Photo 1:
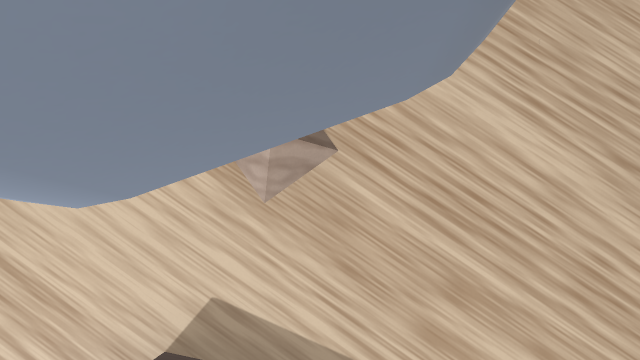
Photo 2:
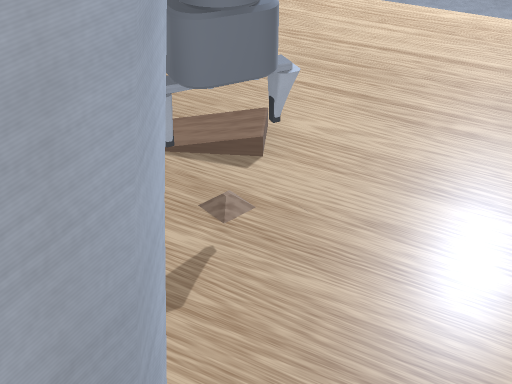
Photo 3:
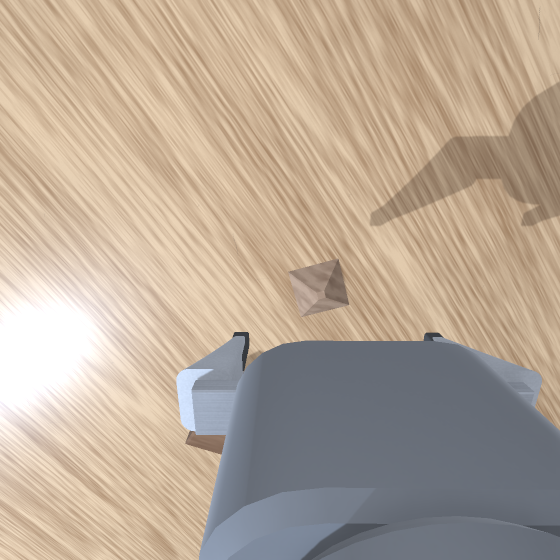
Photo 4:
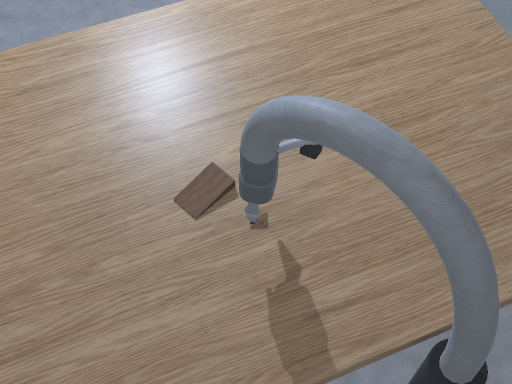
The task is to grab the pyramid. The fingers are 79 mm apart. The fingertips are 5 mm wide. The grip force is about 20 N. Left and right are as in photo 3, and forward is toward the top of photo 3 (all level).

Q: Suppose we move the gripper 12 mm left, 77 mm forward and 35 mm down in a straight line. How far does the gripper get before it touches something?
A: All the way
